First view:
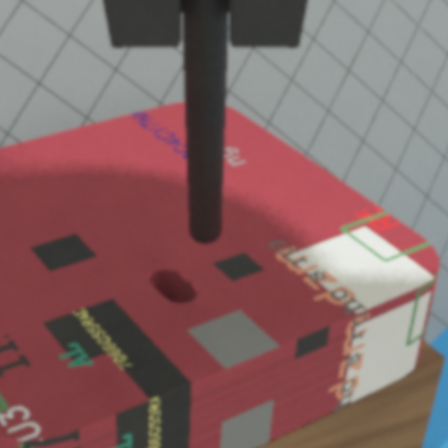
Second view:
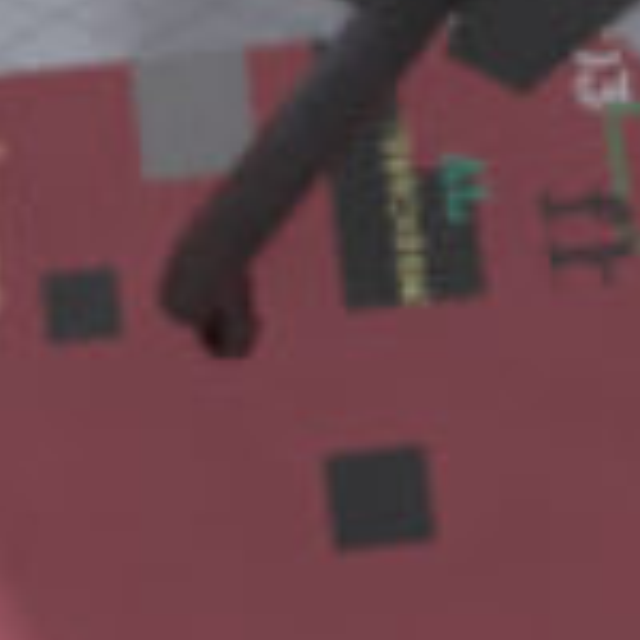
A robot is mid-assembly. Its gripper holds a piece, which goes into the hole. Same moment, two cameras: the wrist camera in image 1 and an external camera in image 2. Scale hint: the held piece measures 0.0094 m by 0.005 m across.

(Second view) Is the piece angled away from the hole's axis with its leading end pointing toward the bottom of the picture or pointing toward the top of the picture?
Down
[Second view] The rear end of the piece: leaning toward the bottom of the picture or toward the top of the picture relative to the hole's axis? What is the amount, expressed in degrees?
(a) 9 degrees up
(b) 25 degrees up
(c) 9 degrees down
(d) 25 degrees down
b
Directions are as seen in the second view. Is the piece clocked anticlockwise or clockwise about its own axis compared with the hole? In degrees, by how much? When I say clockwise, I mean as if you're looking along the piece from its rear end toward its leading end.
Clockwise, 33 degrees
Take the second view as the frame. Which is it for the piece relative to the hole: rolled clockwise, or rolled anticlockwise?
Clockwise
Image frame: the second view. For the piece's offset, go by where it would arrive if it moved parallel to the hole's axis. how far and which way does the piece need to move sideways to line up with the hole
4.5 mm right
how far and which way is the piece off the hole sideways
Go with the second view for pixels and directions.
4.5 mm left
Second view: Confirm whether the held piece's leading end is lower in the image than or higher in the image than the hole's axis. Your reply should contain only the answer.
Higher
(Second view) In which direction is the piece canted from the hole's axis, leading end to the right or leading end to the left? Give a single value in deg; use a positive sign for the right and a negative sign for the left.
-15
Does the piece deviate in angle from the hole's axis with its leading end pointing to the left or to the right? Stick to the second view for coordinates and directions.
Left
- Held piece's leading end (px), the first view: (205, 217)
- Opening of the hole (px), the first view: (172, 285)
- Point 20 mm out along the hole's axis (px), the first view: (175, 175)
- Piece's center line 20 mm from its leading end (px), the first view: (205, 147)
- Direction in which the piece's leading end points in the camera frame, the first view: [0.00, 0.43, 0.90]
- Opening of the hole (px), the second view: (224, 303)
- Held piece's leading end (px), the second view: (191, 279)
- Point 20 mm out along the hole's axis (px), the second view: (259, 297)
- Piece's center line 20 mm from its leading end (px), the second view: (283, 162)
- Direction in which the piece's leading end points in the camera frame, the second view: [-0.32, 0.59, 0.74]
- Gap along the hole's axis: 12.5 mm
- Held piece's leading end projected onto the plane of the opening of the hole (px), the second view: (171, 284)
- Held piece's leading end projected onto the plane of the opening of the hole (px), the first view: (202, 283)
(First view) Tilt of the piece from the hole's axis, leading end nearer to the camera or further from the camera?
Further
